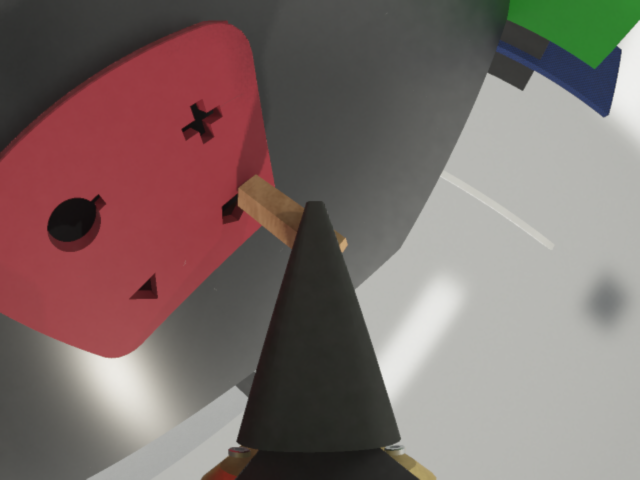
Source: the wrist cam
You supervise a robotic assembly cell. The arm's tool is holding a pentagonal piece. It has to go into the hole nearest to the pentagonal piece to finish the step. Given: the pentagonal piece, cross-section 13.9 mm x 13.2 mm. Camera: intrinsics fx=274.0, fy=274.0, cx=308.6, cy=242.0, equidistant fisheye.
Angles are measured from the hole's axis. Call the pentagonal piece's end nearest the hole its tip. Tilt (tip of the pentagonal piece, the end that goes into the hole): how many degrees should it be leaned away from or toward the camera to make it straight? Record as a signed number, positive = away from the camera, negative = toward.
2°
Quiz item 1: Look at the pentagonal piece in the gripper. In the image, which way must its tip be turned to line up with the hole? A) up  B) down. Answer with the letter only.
B
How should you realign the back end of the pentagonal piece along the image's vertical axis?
Tilt it up
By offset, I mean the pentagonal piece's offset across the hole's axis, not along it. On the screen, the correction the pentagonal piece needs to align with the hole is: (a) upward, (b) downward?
(b) downward
